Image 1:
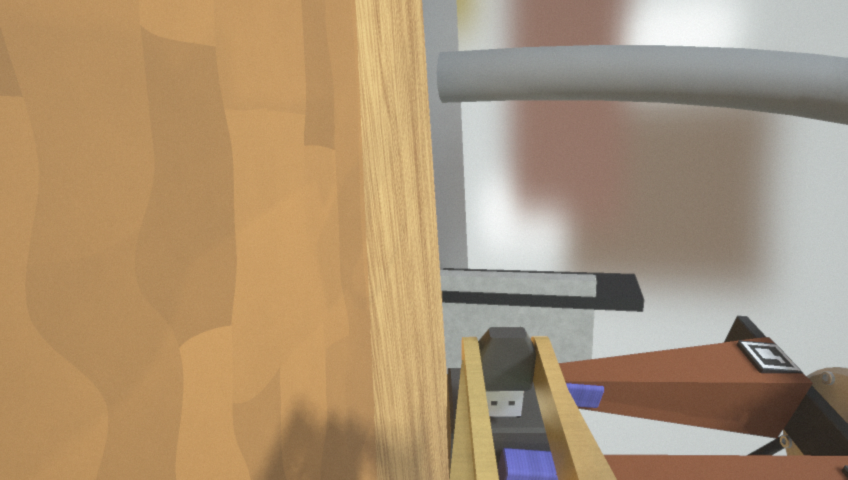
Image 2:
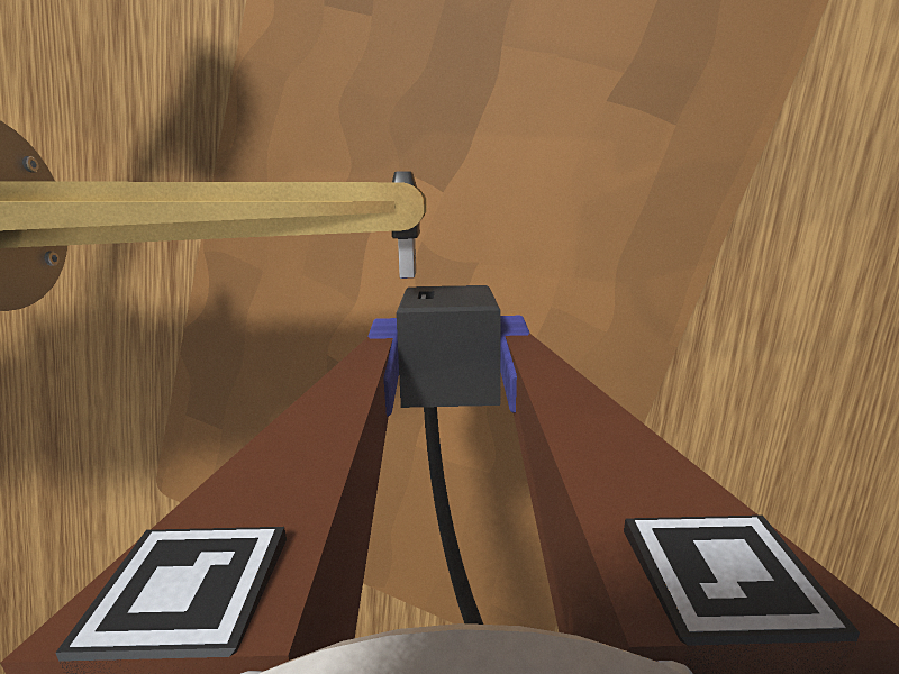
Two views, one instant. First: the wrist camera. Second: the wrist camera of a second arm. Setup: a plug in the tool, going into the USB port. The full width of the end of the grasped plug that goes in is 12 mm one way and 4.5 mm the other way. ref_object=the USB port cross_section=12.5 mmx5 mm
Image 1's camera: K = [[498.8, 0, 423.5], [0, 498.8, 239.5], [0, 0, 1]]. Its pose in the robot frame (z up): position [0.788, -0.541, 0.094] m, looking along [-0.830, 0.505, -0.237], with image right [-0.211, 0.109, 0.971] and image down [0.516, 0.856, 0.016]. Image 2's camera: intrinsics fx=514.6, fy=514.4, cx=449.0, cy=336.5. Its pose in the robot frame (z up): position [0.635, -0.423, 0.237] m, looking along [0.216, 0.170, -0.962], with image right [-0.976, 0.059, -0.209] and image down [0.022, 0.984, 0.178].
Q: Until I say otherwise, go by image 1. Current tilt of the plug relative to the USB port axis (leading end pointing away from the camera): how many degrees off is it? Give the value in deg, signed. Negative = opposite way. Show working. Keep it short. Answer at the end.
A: If it were straight, the plug would be seen about 43° from end-on
It's seen about 43° from end-on
Its back end leans 43 - 43 = 0°
Final answer: 0

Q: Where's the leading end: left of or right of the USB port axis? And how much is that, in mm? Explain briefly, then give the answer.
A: Leading end at (500, 411), USB port at (501, 411)
Gap along the axis ≈ 6.1 mm
Pushed straight in, it lands at (499, 424)
Its miss has a component of 0.4 px left
Scale that way ≈ 3.17 px/mm
Offset = 0.4 / 3.17 = 0.1 mm
Final answer: Left, 0.1 mm

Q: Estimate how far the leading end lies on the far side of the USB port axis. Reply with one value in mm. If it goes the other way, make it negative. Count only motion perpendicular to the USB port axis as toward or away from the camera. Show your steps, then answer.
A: Image 1: leading end at (500, 411), USB port at (501, 411)
Image 2: leading end at (408, 275), USB port at (426, 294)
Let g be the gap along the axis, d the offset away from image 1's camera, and s the offset to the right in image 1
s ≈ -0.1 mm
In image 1 it looks 0.1 mm out along the axis: 0.68 g + 0.73 d = 0.1
In image 2 it looks 6.2 mm out along the axis: 0.98 g - 0.04 d - 0.18 s = 6.2
Solving: g = 6.1 mm, d = -5.5 mm
Final answer: -5.5
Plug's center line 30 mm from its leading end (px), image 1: (507, 334)
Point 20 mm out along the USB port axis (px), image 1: (505, 364)
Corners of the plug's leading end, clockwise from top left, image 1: (480, 405), (518, 405), (521, 416), (482, 416)
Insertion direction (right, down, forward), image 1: [0.01, 0.88, 0.47]
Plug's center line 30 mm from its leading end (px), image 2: (403, 175)
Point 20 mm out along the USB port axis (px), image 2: (424, 230)
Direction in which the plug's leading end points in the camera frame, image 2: [0.02, 0.96, 0.27]
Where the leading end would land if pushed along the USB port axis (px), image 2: (409, 294)

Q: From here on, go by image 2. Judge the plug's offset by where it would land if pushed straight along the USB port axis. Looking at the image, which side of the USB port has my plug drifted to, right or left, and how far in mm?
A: Left, 5.4 mm
